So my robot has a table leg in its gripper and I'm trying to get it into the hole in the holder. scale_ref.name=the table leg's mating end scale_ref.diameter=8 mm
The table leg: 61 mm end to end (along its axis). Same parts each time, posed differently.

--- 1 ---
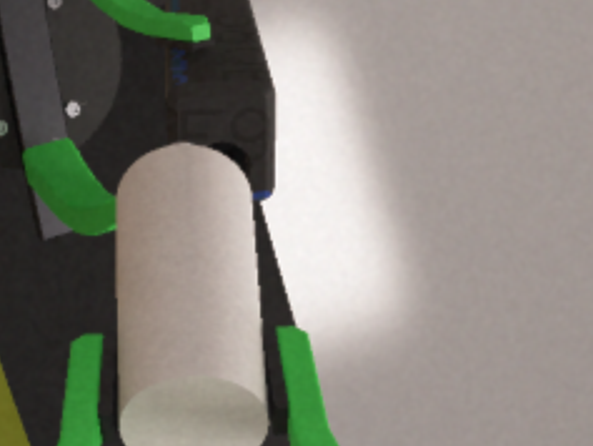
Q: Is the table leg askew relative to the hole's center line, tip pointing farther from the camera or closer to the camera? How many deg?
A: 0°
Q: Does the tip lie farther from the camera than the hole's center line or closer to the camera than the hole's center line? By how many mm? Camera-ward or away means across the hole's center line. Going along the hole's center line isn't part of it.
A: 4.5 mm closer
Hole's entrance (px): (221, 166)
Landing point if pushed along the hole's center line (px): (181, 147)

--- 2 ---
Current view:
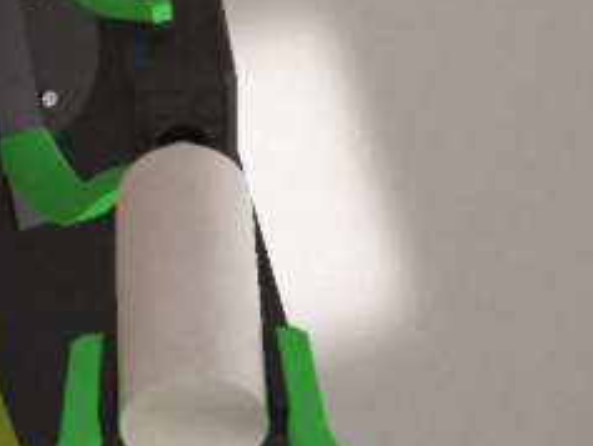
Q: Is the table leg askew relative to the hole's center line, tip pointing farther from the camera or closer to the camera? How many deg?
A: 0°
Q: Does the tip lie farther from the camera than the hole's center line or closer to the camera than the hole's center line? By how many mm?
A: 0.0 mm
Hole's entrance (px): (181, 150)
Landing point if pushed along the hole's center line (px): (181, 150)

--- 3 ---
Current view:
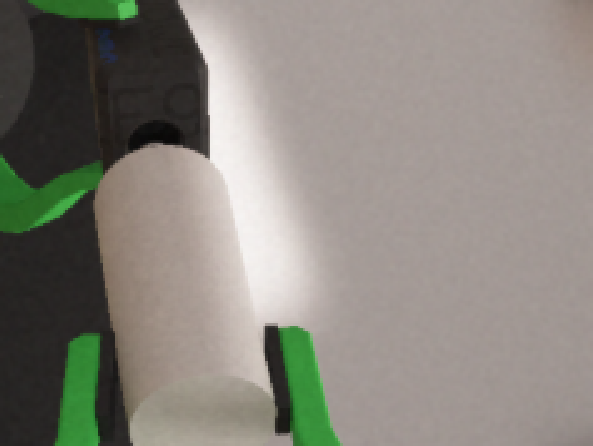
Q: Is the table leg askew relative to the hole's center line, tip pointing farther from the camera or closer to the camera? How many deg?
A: 0°
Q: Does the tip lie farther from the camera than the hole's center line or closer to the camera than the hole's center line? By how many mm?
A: 1.3 mm farther
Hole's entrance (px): (155, 146)
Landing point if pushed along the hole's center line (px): (152, 154)

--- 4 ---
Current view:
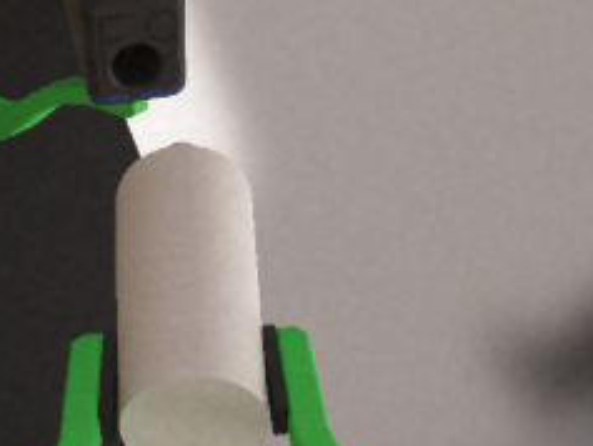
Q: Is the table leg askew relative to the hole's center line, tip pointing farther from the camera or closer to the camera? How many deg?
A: 12° farther
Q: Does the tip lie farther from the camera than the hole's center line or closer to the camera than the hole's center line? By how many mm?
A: 6.9 mm farther
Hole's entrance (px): (136, 67)
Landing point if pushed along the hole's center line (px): (155, 92)

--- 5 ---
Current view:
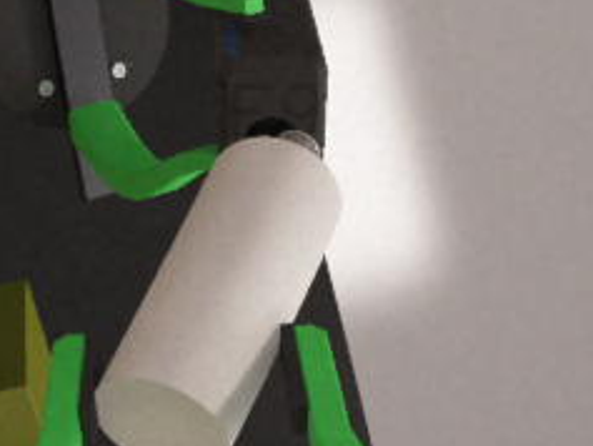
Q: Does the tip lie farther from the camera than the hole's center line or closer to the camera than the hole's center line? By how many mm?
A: 3.1 mm closer
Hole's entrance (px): (270, 141)
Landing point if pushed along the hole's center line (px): (293, 123)

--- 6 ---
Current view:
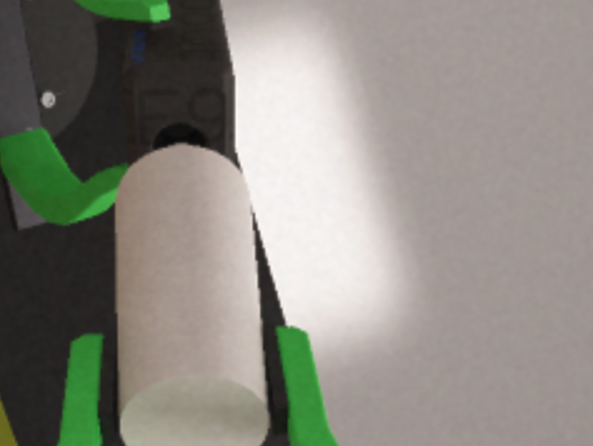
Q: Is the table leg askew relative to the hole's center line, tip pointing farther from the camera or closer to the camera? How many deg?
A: 0°
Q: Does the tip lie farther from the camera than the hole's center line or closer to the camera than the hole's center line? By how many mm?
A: 0.1 mm farther
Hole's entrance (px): (179, 148)
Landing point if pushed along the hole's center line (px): (180, 148)

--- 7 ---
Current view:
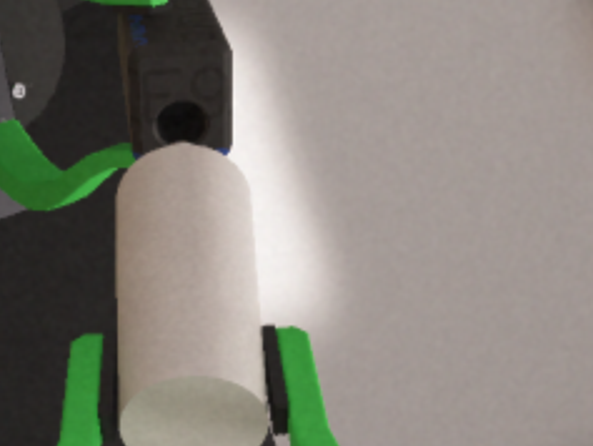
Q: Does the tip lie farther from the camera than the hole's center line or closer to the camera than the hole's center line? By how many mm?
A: 0.6 mm closer
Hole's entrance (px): (181, 125)
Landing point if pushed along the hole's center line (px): (173, 124)

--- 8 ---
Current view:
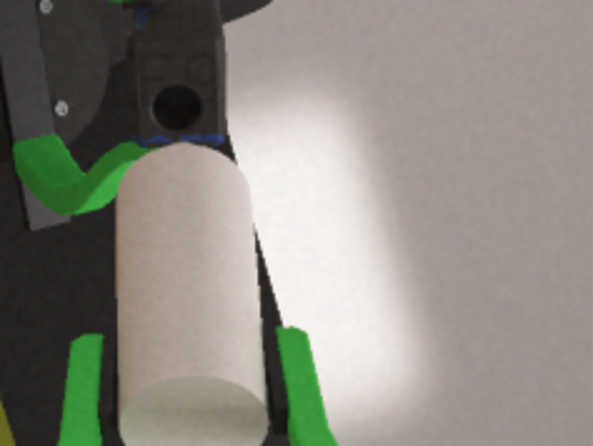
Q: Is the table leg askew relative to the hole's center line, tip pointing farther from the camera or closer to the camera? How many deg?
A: 5° closer
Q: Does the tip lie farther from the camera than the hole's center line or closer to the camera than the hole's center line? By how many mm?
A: 0.8 mm farther
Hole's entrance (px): (176, 109)
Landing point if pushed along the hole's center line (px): (182, 113)
